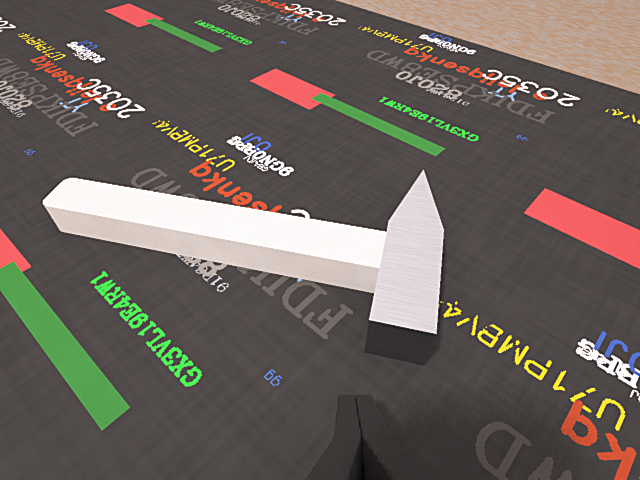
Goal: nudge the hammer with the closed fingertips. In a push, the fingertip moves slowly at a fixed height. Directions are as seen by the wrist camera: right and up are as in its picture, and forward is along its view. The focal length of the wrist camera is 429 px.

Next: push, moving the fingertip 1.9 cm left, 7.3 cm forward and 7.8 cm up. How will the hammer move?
It slides, and turns clockwise by about 45° (seen from above).

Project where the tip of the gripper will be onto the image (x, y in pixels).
(301, 186)

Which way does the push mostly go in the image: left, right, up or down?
up

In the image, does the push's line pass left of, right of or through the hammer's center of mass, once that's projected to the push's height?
Left of it

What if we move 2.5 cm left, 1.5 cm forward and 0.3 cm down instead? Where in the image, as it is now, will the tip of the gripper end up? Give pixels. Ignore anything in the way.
(276, 412)
